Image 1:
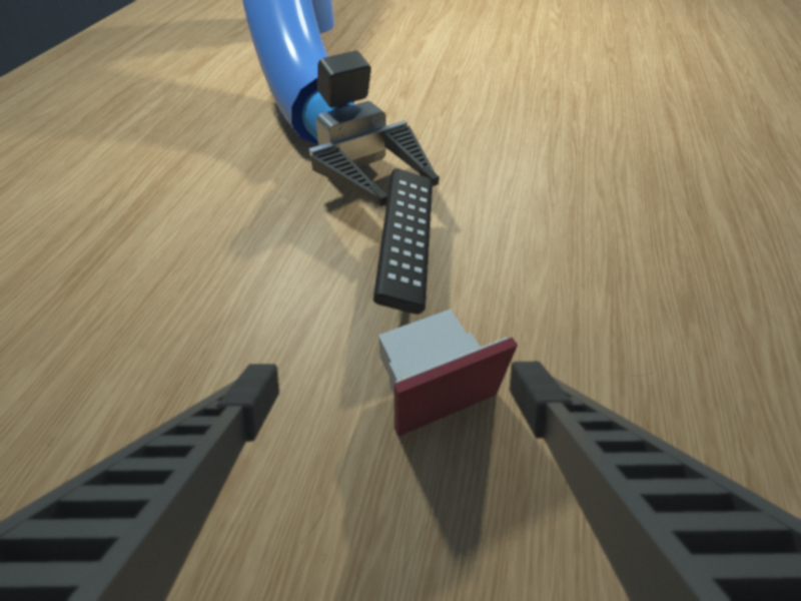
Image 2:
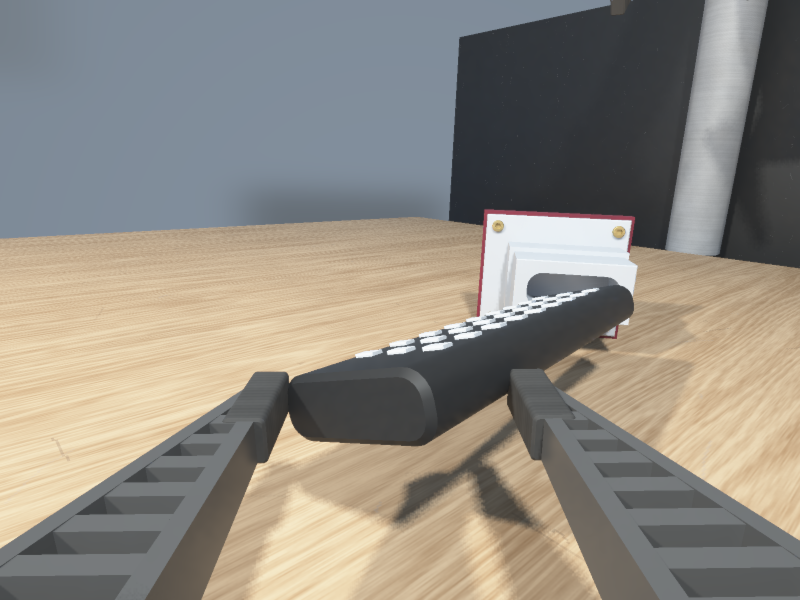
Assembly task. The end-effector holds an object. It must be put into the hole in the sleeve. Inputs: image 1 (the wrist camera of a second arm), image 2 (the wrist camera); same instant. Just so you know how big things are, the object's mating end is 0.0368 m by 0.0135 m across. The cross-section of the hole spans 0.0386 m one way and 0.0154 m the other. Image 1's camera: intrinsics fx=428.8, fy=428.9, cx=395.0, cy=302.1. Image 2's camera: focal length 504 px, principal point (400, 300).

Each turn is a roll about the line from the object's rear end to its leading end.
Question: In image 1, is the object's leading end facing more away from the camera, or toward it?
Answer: Toward
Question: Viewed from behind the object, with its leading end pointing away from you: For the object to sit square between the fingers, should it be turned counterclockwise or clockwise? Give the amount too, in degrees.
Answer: Clockwise, 13°
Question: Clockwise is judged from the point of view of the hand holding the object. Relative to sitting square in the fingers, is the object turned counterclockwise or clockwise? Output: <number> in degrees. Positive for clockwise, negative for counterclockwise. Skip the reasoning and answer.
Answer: -13
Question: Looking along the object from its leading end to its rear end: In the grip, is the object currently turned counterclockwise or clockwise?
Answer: Clockwise
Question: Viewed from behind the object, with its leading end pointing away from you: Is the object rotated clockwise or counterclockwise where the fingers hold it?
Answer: Counterclockwise
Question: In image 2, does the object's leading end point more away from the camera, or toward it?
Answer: Away
